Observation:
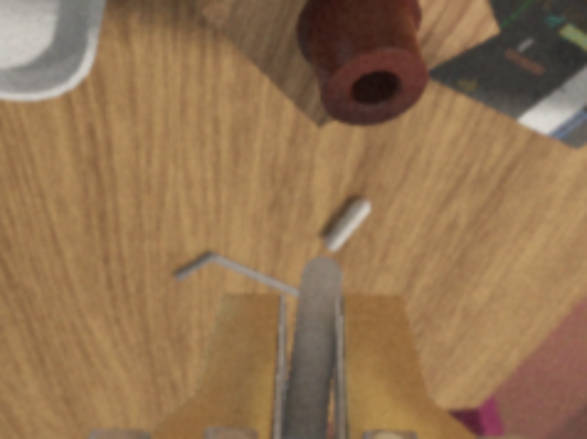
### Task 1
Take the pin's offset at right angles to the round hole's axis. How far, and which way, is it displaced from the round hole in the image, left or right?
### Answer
15 mm left
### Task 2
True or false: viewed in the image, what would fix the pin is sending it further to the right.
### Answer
True
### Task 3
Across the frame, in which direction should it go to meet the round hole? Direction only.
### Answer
right
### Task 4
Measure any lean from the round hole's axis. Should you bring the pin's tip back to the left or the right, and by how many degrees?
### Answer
The left, 14.6°
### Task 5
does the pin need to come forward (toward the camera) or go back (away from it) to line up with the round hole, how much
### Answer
forward, 6 mm
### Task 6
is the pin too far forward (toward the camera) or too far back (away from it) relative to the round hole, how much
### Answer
too far back, 6 mm
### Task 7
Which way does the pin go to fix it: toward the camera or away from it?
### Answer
Toward the camera, 6 mm.
